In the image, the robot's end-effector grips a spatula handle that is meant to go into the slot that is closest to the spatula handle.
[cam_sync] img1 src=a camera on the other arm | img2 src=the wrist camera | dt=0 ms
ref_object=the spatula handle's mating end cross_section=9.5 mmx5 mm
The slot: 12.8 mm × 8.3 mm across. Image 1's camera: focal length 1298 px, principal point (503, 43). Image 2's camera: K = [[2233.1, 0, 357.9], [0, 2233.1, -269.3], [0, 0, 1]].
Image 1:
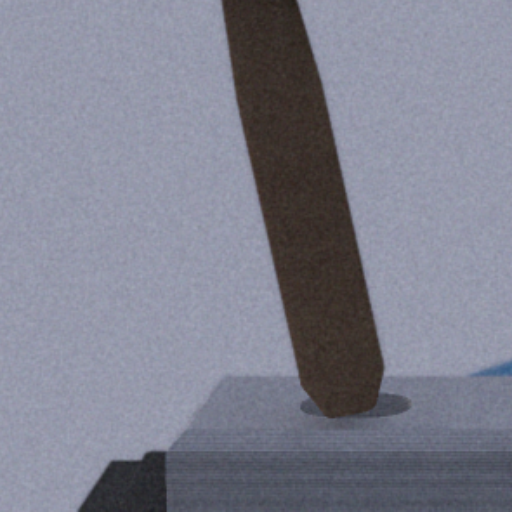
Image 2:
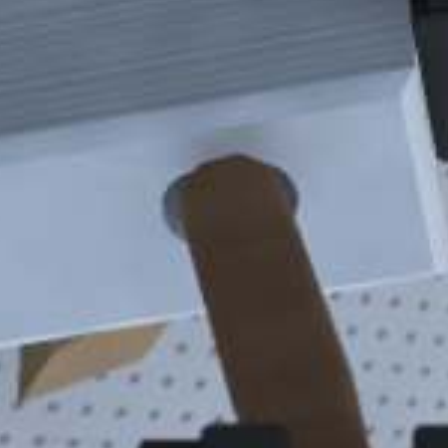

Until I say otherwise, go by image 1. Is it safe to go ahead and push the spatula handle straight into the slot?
No. Tilt the spatula handle's tail end 12 degrees right, pivoting on its leading end. Shift the spatula handle 4 mm to the far side. Then slide it straight in.

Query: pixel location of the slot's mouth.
(356, 404)

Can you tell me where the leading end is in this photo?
(350, 410)

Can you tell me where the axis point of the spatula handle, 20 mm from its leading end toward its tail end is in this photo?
(311, 236)

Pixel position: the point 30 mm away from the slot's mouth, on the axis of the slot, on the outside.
(354, 141)

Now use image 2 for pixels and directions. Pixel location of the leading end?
(222, 172)

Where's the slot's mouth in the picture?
(229, 204)

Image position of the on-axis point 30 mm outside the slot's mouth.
(215, 415)

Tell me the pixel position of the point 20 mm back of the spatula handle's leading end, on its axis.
(258, 283)

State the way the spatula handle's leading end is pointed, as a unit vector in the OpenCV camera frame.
[-0.21, -0.27, 0.94]

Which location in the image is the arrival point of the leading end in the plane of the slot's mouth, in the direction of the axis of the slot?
(222, 167)

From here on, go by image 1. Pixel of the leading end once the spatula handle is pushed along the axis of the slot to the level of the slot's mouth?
(350, 416)

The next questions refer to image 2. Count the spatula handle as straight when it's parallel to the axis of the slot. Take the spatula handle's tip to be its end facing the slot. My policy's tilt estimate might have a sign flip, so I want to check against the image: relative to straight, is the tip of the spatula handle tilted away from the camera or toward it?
The tip is tilted away from the camera.
